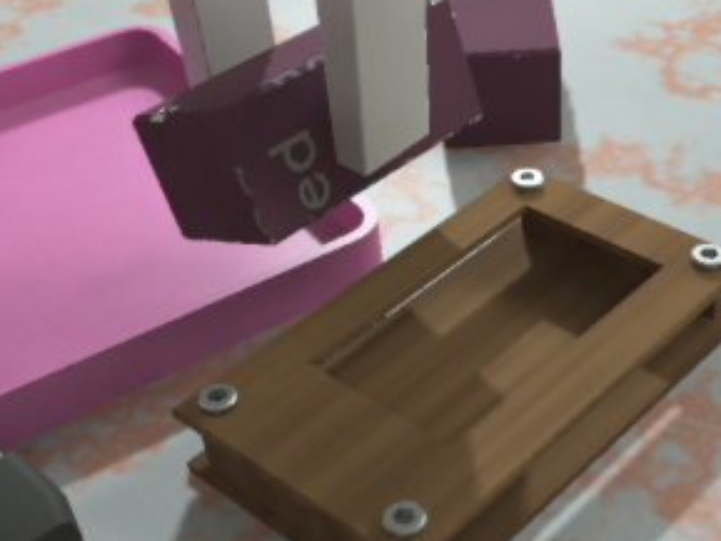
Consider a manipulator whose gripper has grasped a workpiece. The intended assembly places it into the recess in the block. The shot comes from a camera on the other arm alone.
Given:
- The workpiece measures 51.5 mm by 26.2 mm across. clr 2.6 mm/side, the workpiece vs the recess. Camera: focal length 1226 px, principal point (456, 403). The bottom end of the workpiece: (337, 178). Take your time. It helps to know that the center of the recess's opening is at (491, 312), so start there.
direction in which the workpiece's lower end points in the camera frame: [0.30, 0.84, 0.45]
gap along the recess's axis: 13.3 mm
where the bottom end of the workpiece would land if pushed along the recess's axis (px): (346, 240)
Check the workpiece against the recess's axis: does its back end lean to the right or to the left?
left
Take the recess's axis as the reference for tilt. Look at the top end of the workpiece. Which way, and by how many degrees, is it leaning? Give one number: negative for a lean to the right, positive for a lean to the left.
+13.2°
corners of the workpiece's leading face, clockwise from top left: (191, 240), (389, 123), (478, 119), (274, 246)
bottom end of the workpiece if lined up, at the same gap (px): (488, 248)
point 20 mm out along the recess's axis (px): (486, 214)
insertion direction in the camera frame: [0.06, 0.73, 0.68]
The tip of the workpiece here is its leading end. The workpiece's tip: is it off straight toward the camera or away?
Toward, by 15.9°.
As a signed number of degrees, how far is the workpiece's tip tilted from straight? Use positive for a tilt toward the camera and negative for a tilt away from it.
+15.9°
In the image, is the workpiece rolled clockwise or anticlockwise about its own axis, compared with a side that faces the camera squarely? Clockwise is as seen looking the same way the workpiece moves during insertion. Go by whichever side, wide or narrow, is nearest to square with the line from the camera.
anticlockwise
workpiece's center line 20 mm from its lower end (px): (297, 69)
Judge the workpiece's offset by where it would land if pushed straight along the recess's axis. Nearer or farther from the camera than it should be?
farther
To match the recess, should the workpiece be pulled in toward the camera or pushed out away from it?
Pulled in
